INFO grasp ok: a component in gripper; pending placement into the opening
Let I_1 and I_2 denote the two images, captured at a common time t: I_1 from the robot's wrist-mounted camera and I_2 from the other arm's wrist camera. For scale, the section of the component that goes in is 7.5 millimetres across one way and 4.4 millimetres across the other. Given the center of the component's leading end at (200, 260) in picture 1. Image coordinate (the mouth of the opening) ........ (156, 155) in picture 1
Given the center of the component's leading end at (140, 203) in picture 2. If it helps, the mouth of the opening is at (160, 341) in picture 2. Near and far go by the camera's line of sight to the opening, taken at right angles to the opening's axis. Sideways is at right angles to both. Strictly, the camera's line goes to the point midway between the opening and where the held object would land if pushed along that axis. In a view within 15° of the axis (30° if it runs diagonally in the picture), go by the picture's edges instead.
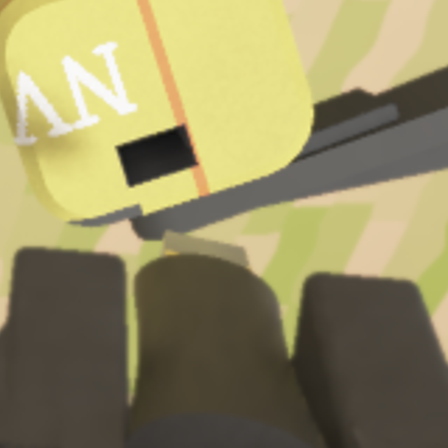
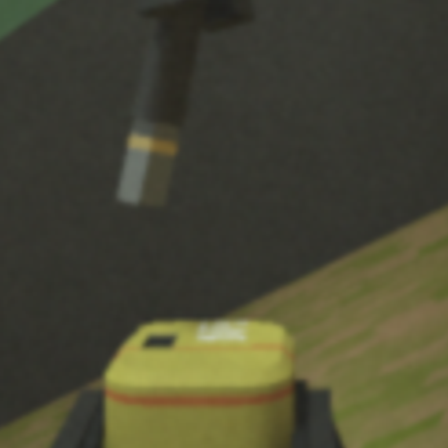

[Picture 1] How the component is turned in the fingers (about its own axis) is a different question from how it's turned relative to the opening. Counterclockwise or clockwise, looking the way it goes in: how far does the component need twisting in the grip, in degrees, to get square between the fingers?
counterclockwise, 6 degrees

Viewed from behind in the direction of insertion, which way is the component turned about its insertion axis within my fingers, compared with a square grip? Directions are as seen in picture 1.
Clockwise

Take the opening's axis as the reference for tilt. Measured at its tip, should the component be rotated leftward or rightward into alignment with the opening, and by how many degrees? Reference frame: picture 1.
Leftward, 4°

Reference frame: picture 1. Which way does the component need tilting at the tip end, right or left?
Left

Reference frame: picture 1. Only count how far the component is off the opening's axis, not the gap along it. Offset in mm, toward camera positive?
-4 mm

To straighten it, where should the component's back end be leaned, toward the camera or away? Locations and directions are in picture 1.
It should be leaned away from the camera.

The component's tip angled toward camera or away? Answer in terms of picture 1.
away

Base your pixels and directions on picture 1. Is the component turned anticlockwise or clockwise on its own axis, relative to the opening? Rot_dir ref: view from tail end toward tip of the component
clockwise

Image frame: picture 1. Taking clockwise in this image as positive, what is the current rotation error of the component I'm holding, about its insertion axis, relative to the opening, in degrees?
+28°
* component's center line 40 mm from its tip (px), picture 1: (221, 403)
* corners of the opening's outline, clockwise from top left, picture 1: (115, 146), (184, 124), (197, 165), (128, 187)
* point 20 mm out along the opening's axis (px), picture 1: (186, 216)
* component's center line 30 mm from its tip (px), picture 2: (177, 29)
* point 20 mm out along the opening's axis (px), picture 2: (162, 217)
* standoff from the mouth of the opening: 22 mm
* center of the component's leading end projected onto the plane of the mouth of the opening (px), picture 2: (138, 340)
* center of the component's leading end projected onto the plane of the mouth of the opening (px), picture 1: (164, 186)

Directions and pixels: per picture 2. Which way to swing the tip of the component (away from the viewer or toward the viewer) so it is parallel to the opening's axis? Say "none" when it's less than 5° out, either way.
none
